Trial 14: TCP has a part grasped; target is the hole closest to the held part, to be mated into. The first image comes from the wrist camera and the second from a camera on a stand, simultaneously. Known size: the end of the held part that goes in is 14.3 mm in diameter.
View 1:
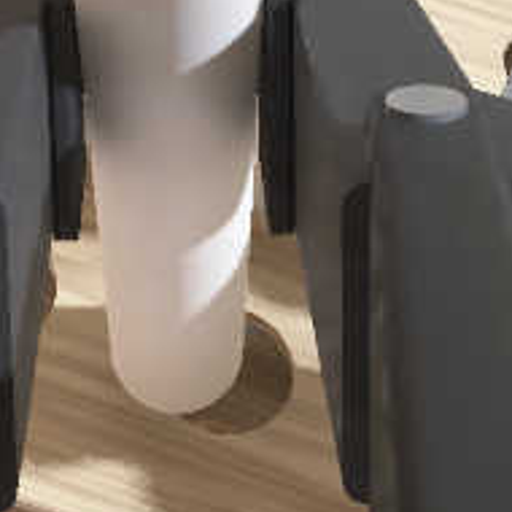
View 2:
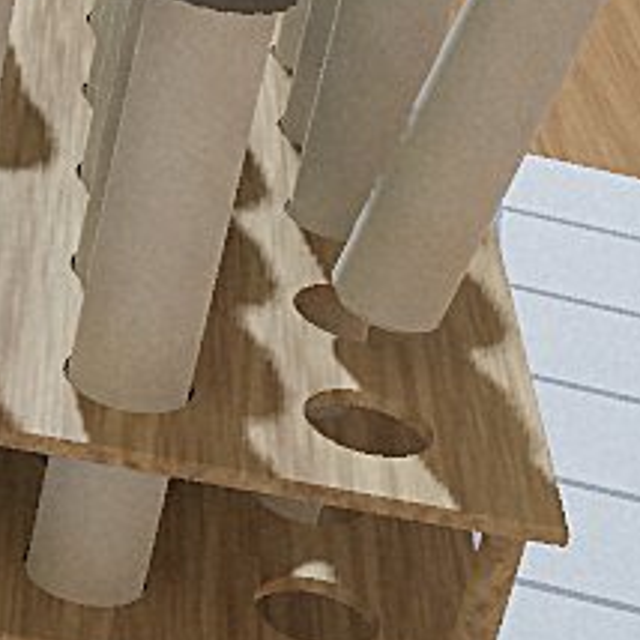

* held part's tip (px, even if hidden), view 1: x=177, y=350
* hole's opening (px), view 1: x=225, y=368
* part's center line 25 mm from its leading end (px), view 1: x=175, y=258
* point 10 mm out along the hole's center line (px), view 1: x=233, y=320
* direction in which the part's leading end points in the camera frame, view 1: [0.00, 0.61, 0.79]
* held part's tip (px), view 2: x=382, y=305
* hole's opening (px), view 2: x=354, y=312
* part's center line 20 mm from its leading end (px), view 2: x=451, y=167
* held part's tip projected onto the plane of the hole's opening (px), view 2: x=374, y=335
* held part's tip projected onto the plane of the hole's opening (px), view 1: x=174, y=369

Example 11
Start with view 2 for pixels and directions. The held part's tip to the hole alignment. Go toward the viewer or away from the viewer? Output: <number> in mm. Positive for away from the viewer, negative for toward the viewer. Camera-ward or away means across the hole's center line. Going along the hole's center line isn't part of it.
4.7

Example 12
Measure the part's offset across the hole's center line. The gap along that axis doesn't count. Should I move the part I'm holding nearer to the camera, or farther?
I should move it farther.

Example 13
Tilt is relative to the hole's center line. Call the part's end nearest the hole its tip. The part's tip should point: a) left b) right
b

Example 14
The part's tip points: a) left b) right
a
